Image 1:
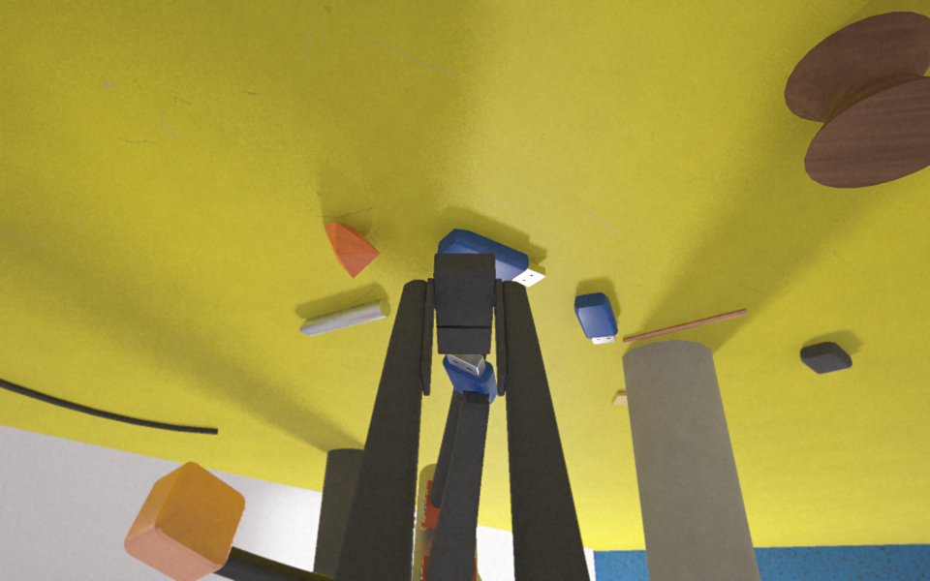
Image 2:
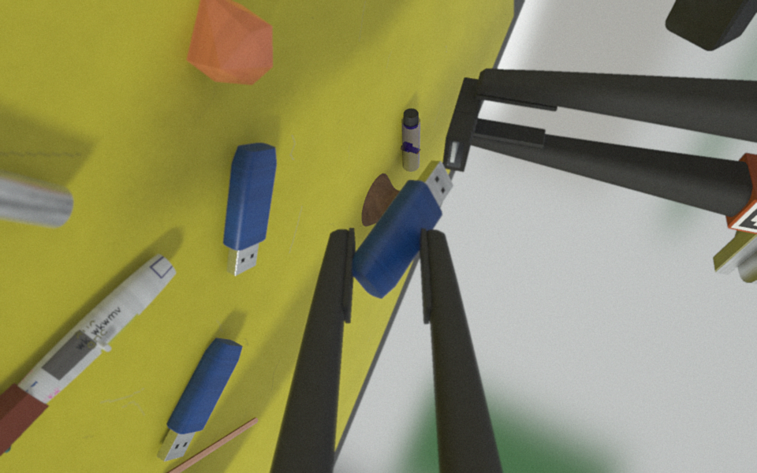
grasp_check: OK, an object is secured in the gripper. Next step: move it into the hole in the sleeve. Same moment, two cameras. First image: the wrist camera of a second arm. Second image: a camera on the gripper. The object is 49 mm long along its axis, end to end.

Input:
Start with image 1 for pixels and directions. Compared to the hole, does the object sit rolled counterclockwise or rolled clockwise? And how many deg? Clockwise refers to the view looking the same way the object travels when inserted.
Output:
Counterclockwise, 28.8 deg

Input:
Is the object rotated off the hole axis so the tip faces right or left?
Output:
Left

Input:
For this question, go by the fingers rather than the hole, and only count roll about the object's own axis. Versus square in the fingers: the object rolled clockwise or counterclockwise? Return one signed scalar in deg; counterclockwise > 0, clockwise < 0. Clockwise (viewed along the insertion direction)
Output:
32.6

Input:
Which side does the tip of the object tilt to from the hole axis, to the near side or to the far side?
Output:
Near side

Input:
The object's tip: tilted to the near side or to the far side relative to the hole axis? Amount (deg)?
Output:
Near side, 16.3 deg

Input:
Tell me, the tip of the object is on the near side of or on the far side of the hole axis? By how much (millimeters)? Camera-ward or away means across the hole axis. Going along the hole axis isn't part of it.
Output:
Far side, 2.5 mm

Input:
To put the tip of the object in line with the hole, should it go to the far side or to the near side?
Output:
Near side
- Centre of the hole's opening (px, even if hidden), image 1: [464, 342]
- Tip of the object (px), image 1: [463, 354]
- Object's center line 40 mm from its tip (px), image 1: [474, 385]
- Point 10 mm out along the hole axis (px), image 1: [464, 360]
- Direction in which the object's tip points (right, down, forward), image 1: [-0.10, -0.41, -0.91]
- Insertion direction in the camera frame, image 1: [0.00, -0.65, -0.76]
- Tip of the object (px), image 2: [442, 172]
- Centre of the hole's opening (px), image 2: [455, 154]
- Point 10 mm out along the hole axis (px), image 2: [449, 174]
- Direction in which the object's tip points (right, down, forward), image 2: [0.54, -0.75, 0.38]
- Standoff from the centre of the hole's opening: 9.9 mm
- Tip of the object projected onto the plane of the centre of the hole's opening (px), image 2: [448, 153]
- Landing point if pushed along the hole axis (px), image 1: [464, 336]

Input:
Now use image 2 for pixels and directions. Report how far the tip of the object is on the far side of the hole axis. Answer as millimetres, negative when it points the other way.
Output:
0.2
